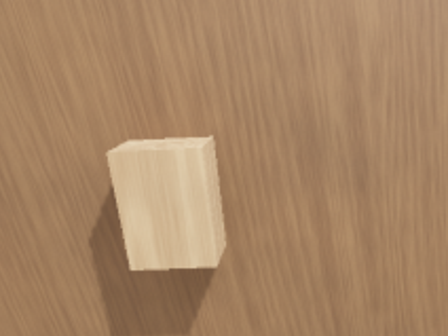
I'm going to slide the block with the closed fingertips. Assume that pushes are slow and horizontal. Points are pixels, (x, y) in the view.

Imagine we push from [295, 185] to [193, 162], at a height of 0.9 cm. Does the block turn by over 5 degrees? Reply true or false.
true
